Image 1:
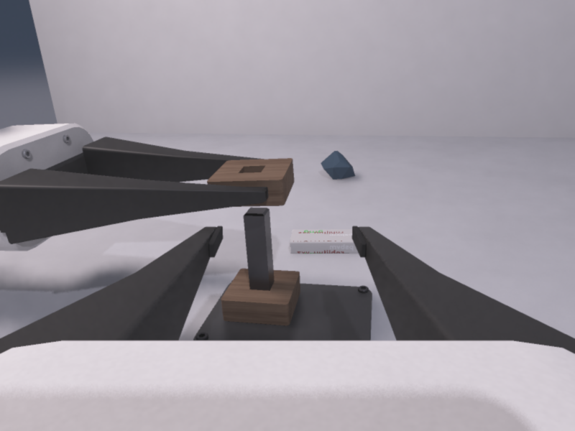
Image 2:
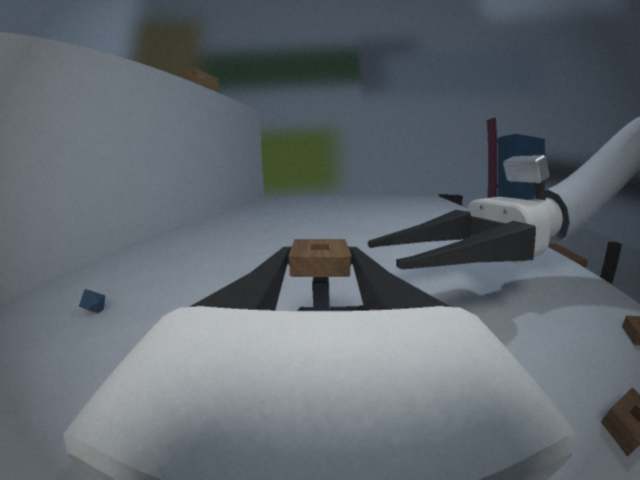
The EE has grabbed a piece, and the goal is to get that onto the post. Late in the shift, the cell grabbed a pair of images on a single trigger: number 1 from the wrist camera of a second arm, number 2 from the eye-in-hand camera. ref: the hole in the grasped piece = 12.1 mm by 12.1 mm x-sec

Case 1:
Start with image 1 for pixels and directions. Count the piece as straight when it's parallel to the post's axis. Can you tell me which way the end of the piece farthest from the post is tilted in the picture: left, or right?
Left

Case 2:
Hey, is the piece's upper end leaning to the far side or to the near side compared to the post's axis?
Near side

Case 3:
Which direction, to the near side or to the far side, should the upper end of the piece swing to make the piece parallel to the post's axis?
Far side

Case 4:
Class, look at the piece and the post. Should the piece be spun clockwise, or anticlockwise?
clockwise
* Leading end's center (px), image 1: (255, 193)
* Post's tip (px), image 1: (256, 210)
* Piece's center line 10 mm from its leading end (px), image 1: (252, 175)
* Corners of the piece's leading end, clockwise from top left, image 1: (230, 182), (294, 181), (284, 206), (209, 207)
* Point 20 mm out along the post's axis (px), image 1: (253, 174)
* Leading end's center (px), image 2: (319, 265)
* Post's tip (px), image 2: (320, 278)
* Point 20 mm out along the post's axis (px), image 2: (319, 251)
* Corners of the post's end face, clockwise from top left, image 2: (314, 275), (327, 275), (327, 280), (313, 281)
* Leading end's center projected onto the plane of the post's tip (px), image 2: (320, 278)
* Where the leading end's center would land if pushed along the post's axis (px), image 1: (256, 210)
